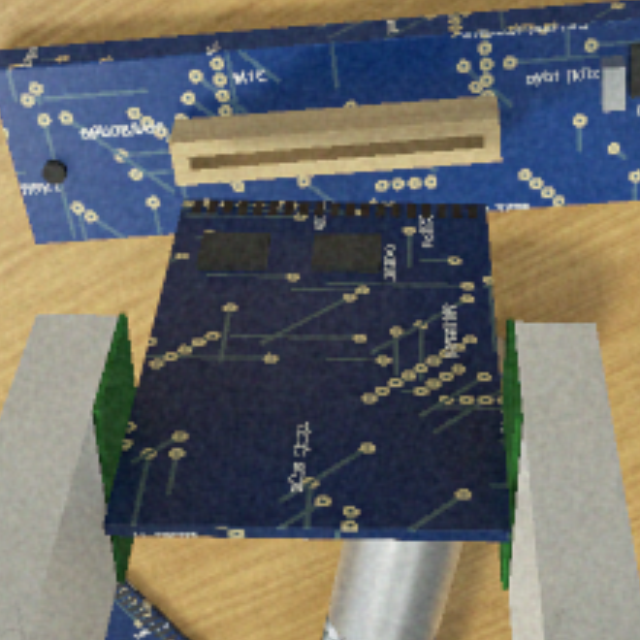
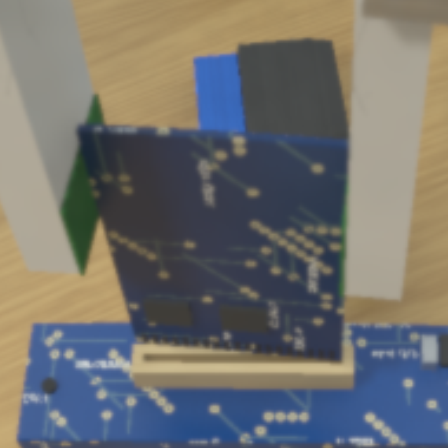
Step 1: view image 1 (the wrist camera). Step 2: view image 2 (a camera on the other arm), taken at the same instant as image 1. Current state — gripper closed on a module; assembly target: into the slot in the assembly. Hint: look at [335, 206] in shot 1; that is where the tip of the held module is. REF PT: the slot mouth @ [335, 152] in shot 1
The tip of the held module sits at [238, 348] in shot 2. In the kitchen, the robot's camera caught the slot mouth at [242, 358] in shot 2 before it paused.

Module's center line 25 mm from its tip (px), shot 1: [326, 313]
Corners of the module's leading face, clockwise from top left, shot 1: [185, 198], [485, 203], [484, 213], [185, 208]
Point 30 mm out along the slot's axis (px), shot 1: [327, 272]
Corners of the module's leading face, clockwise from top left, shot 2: [138, 336], [342, 354], [341, 361], [137, 343]
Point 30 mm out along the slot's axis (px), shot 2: [233, 277]
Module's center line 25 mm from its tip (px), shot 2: [229, 277]
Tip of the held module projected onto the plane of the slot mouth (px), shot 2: [241, 371]
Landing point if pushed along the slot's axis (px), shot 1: [337, 171]
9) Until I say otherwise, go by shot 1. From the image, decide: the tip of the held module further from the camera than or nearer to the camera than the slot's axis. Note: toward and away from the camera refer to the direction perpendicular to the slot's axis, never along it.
Further
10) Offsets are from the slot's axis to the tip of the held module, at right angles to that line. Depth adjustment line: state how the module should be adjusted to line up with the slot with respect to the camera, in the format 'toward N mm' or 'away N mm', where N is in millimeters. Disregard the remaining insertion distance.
toward 2.9 mm
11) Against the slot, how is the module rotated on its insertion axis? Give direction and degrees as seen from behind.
Clockwise 6°
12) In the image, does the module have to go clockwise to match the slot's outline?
No.
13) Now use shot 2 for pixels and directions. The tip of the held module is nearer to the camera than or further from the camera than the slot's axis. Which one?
Nearer
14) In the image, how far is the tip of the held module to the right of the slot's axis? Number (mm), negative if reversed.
-0.5
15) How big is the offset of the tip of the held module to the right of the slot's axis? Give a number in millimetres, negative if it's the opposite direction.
-0.5
